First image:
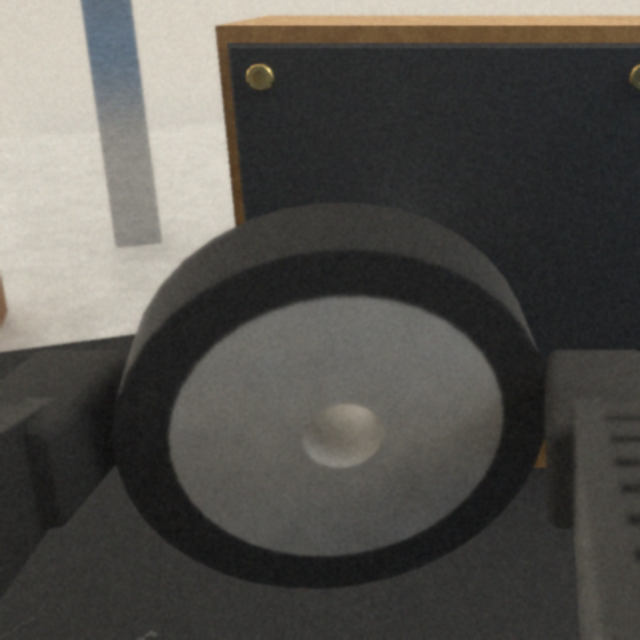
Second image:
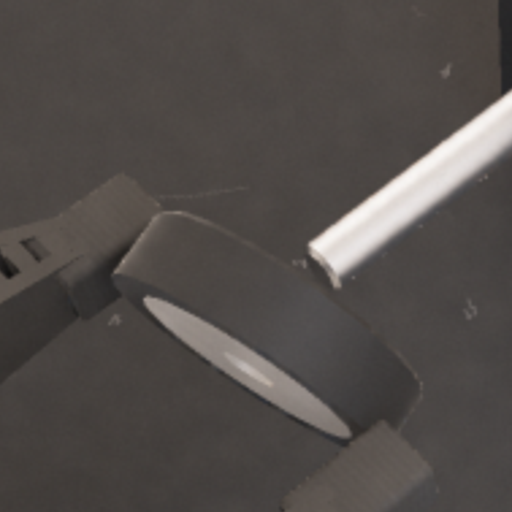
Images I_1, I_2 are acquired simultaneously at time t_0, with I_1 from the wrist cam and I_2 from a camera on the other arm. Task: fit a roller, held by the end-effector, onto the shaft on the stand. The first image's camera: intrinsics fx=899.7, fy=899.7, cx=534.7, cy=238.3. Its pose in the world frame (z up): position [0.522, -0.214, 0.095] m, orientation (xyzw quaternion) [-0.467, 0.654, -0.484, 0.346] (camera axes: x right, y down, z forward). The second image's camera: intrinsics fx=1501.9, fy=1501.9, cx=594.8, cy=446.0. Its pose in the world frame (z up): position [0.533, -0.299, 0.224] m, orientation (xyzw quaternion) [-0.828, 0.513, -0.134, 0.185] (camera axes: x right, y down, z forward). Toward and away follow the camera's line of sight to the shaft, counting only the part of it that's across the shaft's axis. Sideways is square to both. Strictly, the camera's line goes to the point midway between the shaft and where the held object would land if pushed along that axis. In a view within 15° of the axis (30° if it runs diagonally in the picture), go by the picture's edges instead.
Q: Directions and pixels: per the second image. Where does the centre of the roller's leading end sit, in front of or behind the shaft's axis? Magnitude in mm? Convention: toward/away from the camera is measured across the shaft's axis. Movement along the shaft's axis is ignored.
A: In front, 5.5 mm
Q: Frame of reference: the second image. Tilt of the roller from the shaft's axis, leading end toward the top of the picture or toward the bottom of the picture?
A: Up
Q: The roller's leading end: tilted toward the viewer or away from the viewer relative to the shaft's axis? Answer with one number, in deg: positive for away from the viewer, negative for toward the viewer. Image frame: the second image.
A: -3
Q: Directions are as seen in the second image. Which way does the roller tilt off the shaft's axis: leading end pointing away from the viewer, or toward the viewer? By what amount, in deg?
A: Toward, 3°
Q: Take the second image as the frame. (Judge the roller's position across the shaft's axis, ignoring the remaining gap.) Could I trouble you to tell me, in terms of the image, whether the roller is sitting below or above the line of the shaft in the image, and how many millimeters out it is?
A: Below, 1.6 mm
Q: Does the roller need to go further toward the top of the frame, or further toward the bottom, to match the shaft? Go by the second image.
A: Further toward the top
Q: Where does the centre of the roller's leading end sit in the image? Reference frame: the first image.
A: [339, 373]
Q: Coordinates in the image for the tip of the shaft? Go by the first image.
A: [318, 377]
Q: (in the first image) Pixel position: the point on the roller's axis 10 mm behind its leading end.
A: [343, 433]
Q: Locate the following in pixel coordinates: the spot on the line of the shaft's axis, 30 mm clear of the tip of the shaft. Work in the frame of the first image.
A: [236, 533]
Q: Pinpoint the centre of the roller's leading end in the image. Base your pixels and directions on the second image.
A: [293, 305]
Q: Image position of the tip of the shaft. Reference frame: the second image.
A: [318, 270]
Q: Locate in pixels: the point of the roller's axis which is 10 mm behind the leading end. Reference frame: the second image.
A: [250, 366]
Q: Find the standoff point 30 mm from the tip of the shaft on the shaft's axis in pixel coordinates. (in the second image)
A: [141, 405]
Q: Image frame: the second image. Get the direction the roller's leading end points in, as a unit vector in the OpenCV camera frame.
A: [0.52, -0.83, 0.22]
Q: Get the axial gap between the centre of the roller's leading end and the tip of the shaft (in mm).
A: 7.2 mm
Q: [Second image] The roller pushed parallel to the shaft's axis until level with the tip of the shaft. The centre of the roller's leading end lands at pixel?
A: [335, 273]
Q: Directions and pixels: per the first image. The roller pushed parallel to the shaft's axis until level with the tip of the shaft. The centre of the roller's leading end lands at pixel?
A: [352, 346]
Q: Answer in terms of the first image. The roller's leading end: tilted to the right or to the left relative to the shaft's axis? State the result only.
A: Left
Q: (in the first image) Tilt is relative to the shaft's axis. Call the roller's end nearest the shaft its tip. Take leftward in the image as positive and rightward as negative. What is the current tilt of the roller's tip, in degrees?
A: 17°
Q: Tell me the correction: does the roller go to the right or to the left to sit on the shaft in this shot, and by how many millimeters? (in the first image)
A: To the left, 1.9 millimeters
